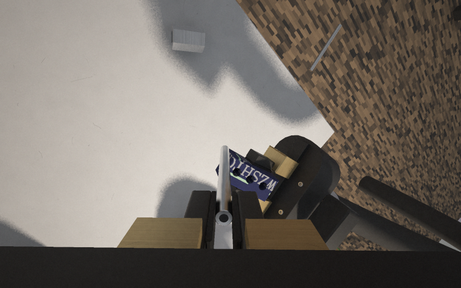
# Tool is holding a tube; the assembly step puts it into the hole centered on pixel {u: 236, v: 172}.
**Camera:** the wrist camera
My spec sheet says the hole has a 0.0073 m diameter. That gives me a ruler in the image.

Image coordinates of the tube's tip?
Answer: (224, 149)
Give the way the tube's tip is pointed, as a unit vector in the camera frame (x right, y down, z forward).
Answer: [0.00, -0.25, 0.97]
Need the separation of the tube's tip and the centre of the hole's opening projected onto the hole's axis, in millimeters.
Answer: 1 mm
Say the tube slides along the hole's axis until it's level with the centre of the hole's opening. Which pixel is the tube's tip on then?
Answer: (224, 149)
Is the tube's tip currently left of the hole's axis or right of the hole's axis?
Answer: Left
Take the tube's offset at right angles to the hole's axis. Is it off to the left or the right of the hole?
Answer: left
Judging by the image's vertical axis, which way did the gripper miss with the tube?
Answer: Up
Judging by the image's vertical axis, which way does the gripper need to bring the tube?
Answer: Down
